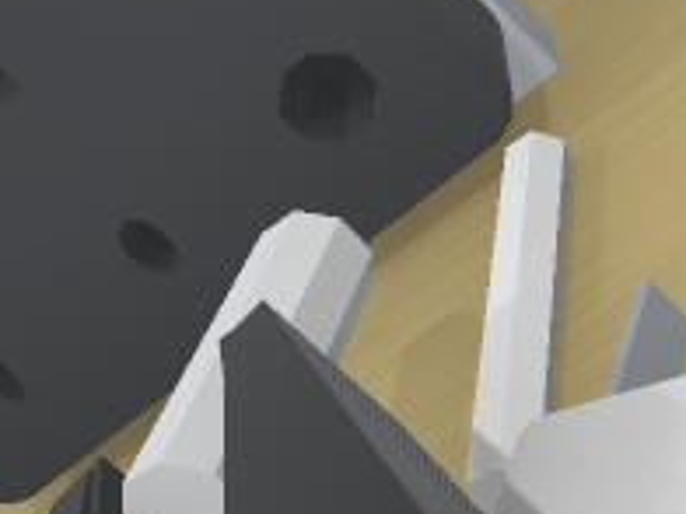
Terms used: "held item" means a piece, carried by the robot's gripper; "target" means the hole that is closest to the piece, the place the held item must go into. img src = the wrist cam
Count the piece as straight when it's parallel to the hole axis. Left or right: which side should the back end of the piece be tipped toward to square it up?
Right
